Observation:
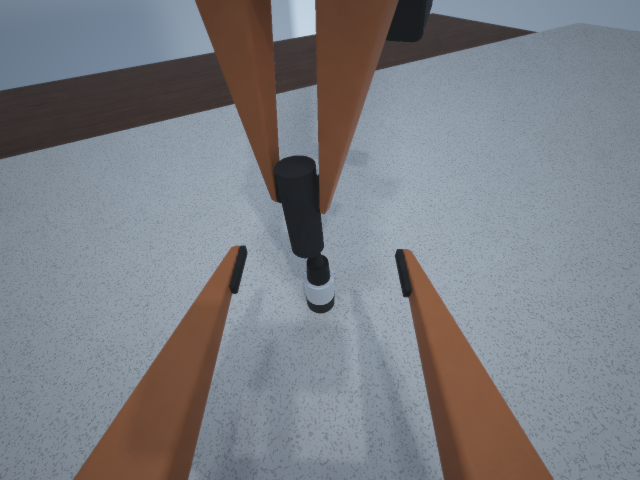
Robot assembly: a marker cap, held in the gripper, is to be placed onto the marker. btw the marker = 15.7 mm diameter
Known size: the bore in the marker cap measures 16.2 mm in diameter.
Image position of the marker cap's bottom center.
(307, 246)

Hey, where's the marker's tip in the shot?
(316, 252)

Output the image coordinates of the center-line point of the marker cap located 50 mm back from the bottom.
(296, 173)

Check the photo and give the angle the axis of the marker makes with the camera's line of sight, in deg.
41°

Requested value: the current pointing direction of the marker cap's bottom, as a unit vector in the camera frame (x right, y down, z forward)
[0.08, 0.70, 0.71]

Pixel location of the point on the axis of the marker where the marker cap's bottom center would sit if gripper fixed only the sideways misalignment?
(316, 246)

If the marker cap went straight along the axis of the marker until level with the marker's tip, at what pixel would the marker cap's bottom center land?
(308, 252)

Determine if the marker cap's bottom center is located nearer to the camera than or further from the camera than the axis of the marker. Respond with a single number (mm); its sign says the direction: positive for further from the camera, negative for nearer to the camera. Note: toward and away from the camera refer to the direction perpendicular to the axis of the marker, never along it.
+1

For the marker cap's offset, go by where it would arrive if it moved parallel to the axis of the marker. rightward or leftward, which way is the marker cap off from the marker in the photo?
leftward

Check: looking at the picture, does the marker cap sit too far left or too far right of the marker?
Too far left

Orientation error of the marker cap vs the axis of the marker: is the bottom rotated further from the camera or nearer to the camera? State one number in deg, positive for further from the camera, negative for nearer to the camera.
-1

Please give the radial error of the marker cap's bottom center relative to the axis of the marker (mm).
5 mm
